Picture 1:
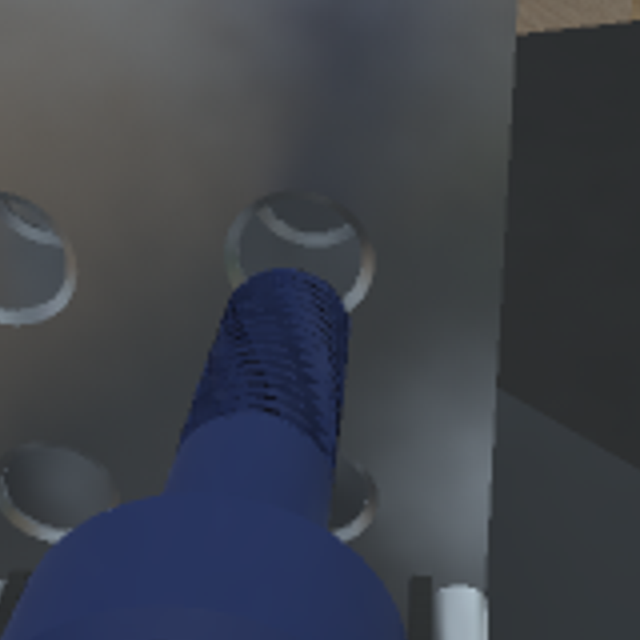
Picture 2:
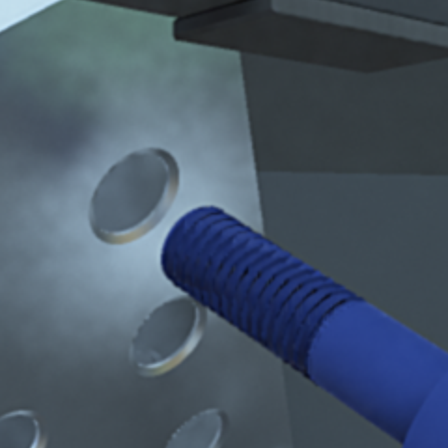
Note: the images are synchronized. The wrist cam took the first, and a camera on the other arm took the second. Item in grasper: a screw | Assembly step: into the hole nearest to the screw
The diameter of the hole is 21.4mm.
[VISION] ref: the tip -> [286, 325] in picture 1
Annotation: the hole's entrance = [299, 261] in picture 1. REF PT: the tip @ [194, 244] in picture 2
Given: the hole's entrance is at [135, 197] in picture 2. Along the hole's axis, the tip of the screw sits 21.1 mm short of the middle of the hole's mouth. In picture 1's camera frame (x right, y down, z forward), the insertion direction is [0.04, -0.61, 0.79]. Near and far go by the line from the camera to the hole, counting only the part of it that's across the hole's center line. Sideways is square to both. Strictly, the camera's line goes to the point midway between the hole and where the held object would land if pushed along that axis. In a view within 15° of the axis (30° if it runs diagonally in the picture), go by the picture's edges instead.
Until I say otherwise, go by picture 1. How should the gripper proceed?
Swing the screw's rear end 6.7° away from the viewer, pivoting on its tip. Then slide it straight in.
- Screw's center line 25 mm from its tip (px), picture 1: [270, 398]
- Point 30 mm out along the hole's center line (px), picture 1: [281, 354]
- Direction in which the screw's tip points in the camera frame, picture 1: [0.03, -0.52, 0.86]
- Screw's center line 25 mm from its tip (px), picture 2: [269, 294]
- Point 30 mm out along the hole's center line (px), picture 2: [220, 264]
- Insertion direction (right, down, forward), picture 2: [-0.72, -0.53, 0.45]
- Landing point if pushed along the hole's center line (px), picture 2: [135, 197]
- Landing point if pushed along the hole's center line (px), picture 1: [298, 262]
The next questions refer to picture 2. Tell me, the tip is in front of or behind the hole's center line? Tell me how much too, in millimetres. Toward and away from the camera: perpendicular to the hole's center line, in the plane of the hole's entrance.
0 mm
